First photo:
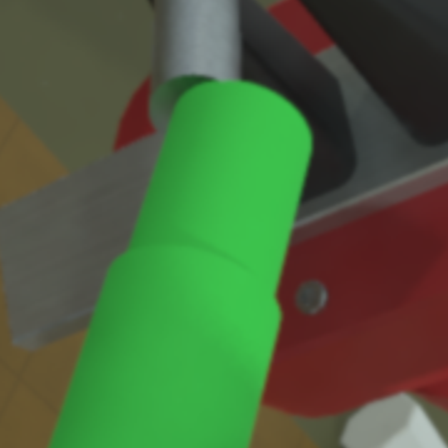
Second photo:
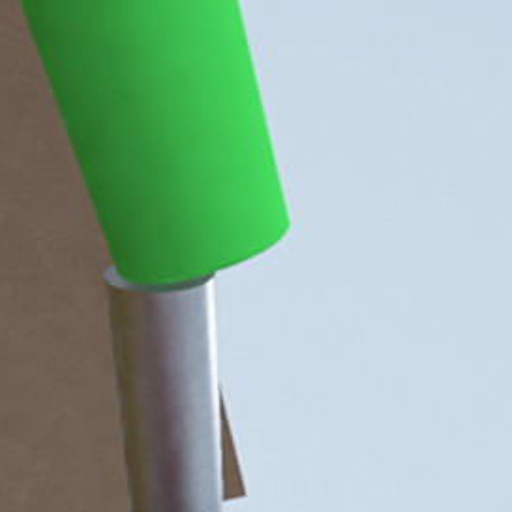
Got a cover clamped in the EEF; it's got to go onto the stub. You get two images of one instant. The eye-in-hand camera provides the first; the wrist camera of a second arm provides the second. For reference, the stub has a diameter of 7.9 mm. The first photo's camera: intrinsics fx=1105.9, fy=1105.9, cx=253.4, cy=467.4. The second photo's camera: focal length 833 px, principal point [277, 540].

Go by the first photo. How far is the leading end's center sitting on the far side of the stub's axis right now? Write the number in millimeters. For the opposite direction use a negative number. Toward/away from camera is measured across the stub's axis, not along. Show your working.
The first photo: leading end at [242, 132], stub at [194, 112]
The second photo: leading end at [204, 250], stub at [160, 273]
Let g be the gap along the axis, d the offset away from the first photo's camera, and s the offset to the right in the first photo
s ≈ 4.1 mm
In the first photo it looks 1.5 mm out along the axis: 0.64 g + 0.77 d - 0.02 s = 1.5
In the second photo it looks 1.4 mm out along the axis: 0.95 g - 0.24 d - 0.2 s = 1.4
Solving: g = 2.4 mm, d = 0.1 mm
Answer: +0.1
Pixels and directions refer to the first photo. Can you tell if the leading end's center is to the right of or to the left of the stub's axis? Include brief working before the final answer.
Leading end at [242, 132], stub at [194, 112]
Gap along the axis ≈ 2.4 mm
Pushed straight on, it lands at [242, 113]
Its miss has a component of 47.2 px to the right
Scale that way ≈ 11.54 px/mm
Offset = 47.2 / 11.54 = 4.1 mm
Answer: right
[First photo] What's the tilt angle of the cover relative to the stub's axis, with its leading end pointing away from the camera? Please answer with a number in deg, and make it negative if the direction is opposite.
-7
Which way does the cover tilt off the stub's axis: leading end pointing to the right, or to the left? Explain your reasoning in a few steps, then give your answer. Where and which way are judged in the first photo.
Leading end at [242, 132]
30 mm back along its center line: [153, 435]
If it were straight, that would be at [246, 420]
The difference has a component of 93.8 px to the left
At about 13.78 px/mm, that's 93.8 / 13.78 = 6.8 mm
Its tail end leans asin(6.8 / 30) = 13° that way, so its leading end points to the right
Answer: right
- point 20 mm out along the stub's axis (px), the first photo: [191, 287]
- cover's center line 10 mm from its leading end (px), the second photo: [156, 88]
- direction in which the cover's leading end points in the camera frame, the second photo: [0.24, 0.79, 0.56]
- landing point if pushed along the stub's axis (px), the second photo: [205, 284]
